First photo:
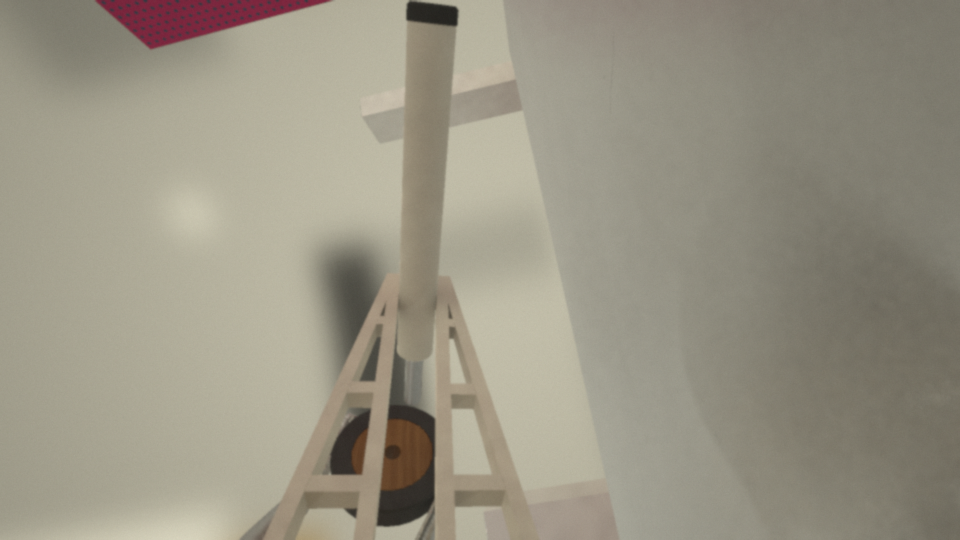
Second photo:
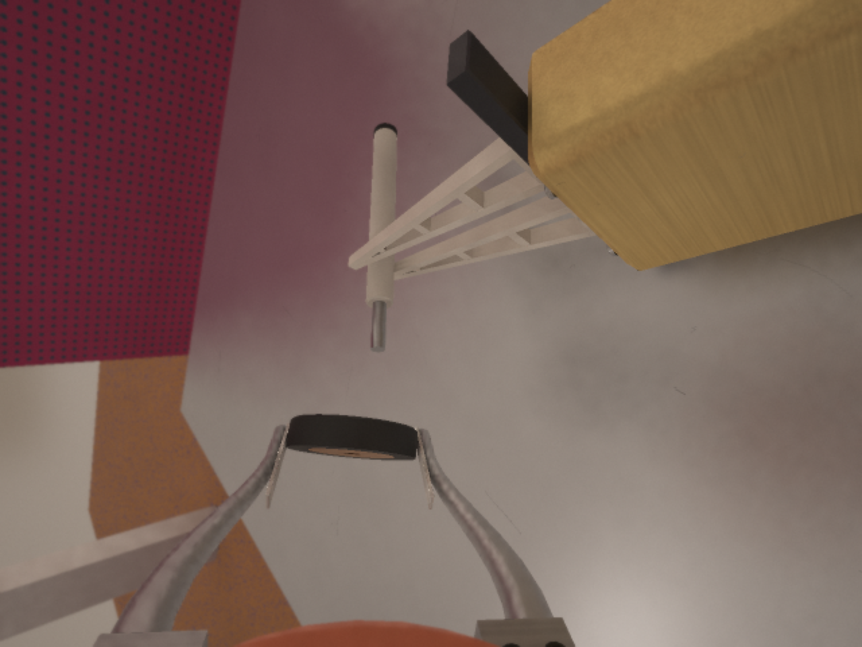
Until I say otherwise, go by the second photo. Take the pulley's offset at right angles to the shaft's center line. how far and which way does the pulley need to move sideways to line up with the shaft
6.6 mm right

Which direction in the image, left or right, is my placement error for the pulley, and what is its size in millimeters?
Left, 6.6 mm

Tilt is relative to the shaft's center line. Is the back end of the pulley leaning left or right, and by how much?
Left, 4°

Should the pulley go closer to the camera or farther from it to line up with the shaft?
Farther

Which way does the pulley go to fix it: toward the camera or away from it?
Away from the camera, 1.2 mm.

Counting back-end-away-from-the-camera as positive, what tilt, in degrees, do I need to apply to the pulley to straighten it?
-6 degrees

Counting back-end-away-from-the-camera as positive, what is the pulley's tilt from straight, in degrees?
6 degrees
